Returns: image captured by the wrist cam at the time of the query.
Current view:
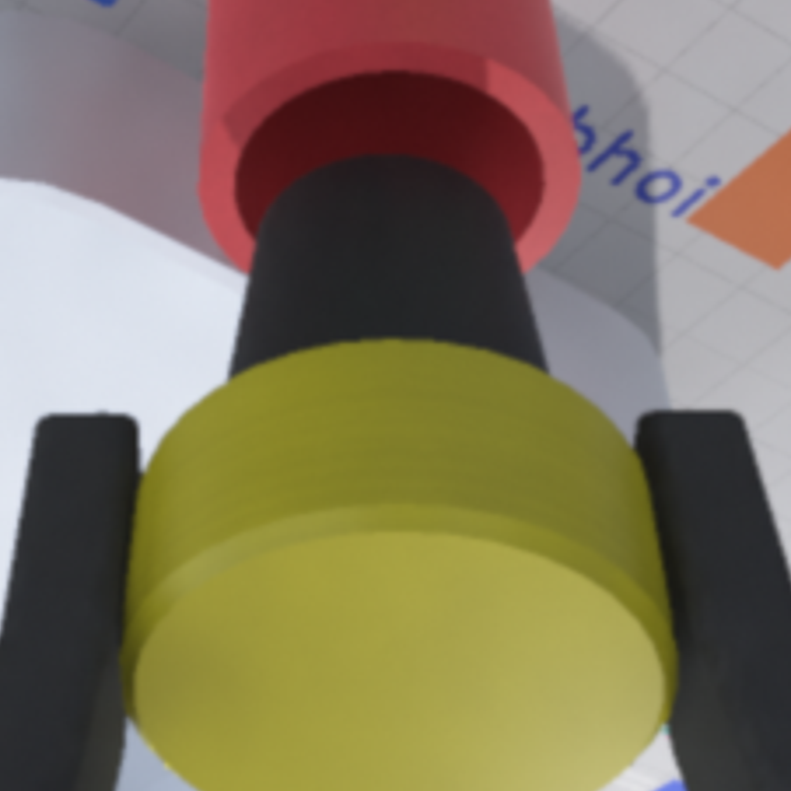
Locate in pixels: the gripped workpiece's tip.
(384, 253)

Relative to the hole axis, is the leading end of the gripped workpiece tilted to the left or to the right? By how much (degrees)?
1 degree right

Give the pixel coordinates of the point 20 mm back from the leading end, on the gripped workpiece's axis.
(389, 458)

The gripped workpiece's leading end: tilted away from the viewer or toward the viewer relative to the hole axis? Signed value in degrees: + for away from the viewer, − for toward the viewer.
4

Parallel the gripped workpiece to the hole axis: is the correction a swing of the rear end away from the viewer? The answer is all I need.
Yes

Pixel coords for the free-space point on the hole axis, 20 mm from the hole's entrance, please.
(401, 394)

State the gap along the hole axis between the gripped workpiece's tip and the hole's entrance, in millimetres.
4.9

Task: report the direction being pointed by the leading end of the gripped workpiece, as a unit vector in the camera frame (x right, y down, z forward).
[0.02, -0.59, 0.81]

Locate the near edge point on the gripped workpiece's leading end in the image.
(378, 153)

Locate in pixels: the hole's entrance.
(389, 188)

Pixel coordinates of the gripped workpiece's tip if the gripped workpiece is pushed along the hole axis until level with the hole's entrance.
(381, 207)

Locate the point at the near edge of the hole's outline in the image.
(382, 70)

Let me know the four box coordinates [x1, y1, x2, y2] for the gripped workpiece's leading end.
[255, 153, 513, 345]

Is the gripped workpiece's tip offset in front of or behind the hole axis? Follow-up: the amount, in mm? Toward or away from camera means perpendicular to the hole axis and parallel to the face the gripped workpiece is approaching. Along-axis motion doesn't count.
2.0 mm behind

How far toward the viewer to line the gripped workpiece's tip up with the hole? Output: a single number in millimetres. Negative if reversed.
2.0

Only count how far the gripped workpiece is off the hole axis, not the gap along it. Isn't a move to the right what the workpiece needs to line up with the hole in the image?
Yes

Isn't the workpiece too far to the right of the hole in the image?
No
